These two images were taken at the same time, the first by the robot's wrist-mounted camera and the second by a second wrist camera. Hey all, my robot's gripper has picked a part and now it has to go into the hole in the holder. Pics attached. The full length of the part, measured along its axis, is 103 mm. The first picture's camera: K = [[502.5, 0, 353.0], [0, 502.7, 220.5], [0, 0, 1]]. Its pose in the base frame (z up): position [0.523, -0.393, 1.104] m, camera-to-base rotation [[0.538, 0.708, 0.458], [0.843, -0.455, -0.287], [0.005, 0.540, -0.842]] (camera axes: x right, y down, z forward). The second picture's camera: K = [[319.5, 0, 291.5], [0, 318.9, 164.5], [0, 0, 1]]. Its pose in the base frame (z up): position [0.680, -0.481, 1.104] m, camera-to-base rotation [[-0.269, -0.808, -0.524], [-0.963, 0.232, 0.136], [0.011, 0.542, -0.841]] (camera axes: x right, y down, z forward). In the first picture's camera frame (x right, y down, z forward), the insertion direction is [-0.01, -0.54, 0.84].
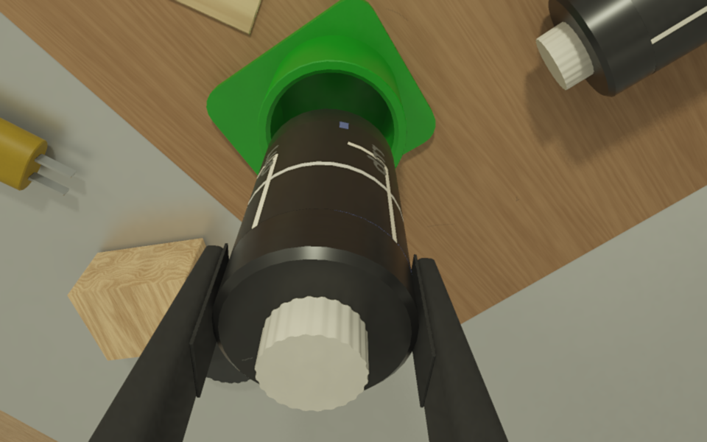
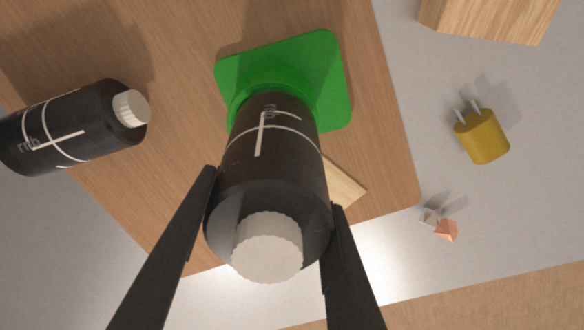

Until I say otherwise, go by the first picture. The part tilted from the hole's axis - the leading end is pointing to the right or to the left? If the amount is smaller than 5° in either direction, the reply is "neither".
neither
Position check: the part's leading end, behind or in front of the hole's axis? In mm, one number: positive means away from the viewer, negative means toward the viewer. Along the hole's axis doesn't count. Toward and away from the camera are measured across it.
7
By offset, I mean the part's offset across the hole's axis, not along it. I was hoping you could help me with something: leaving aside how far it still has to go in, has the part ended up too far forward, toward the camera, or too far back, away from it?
back
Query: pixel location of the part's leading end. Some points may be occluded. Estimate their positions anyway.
(329, 168)
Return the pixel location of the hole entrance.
(332, 136)
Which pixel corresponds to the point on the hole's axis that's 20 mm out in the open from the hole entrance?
(330, 156)
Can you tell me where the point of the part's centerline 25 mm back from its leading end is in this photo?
(326, 200)
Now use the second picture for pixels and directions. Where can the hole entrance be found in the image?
(272, 126)
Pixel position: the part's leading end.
(275, 130)
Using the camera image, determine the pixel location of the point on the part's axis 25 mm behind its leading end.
(274, 150)
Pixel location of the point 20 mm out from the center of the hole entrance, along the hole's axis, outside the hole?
(271, 140)
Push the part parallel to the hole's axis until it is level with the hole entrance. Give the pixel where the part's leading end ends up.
(276, 118)
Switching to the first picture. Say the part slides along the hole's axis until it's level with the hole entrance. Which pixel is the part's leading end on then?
(331, 150)
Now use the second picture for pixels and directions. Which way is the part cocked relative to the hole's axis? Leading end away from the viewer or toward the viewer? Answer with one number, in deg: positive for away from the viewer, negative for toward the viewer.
0
